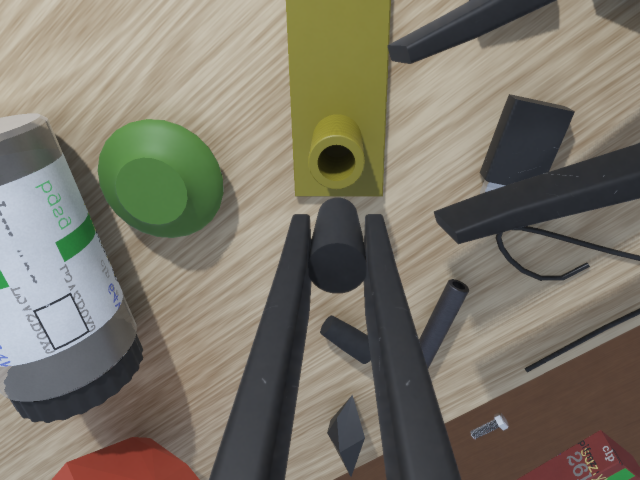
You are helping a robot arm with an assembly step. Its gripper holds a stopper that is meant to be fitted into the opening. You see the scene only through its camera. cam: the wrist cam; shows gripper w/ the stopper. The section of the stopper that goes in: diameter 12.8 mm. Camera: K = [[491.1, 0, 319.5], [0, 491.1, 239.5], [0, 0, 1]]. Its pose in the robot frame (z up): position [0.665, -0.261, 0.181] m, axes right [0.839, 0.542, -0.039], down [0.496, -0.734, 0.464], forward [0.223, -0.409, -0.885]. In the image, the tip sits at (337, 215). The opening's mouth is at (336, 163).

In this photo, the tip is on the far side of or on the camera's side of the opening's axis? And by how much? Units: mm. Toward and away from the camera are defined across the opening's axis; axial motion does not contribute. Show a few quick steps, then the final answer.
Tip at (337, 215), opening at (336, 163)
Gap along the axis ≈ 45.0 mm
Pushed straight in, it lands at (338, 162)
Its miss has a component of 0.8 px towards the camera
Scale that way ≈ 2.7 px/mm
Offset = 0.8 / 2.7 = 0.3 mm
So: 0.3 mm to the camera's side
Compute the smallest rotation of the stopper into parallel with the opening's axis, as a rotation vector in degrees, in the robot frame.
[-1, -1, 0]
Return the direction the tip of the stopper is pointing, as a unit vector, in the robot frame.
[-0.02, 0.02, -1.00]
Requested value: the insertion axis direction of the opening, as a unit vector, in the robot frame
[0.00, 0.00, -1.00]
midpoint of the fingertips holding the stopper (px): (337, 242)
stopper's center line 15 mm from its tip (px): (337, 242)
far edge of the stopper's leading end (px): (337, 232)
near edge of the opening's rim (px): (336, 144)
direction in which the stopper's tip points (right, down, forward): [0.03, -0.49, 0.87]
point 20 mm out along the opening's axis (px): (335, 183)
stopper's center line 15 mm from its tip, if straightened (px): (337, 241)
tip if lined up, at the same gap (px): (334, 216)
